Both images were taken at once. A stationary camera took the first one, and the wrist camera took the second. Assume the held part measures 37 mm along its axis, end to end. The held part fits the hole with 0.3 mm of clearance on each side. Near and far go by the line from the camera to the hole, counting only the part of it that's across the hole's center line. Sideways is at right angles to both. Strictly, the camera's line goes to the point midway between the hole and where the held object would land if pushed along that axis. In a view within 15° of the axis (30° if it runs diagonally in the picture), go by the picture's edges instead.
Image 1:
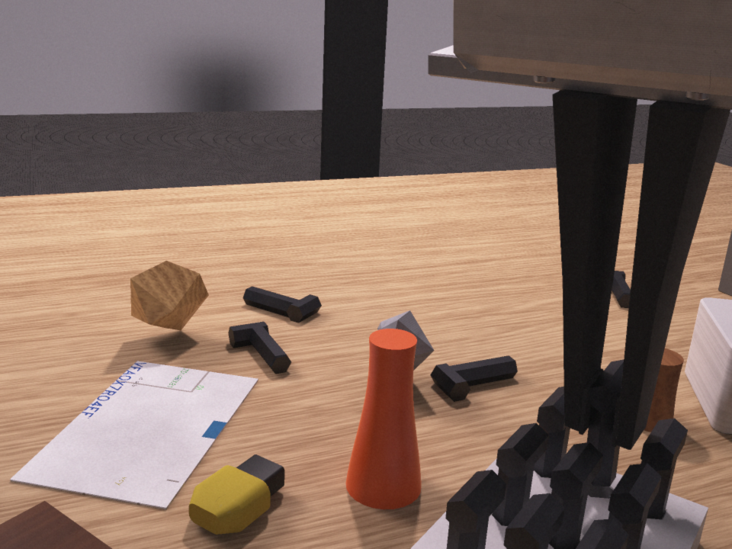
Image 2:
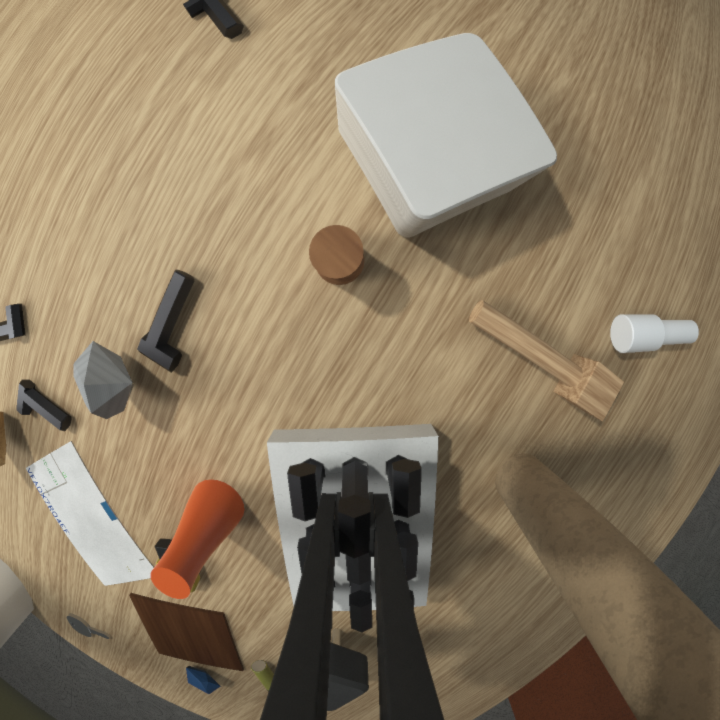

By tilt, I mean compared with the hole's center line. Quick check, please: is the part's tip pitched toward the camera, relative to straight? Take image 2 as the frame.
Yes

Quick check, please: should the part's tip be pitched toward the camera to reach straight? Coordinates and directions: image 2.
No

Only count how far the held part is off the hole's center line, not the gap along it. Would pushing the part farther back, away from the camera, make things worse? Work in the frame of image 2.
No

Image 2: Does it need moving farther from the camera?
Yes.

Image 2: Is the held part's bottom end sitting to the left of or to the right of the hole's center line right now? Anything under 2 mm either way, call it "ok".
ok
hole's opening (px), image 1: (596, 488)
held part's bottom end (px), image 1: (599, 478)
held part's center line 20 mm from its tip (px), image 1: (605, 425)
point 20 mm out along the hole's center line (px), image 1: (606, 432)
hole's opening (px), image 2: (355, 469)
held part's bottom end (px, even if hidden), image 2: (355, 471)
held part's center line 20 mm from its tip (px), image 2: (354, 507)
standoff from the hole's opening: 3 mm
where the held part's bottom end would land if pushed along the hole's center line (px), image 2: (355, 467)
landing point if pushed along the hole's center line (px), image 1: (597, 486)
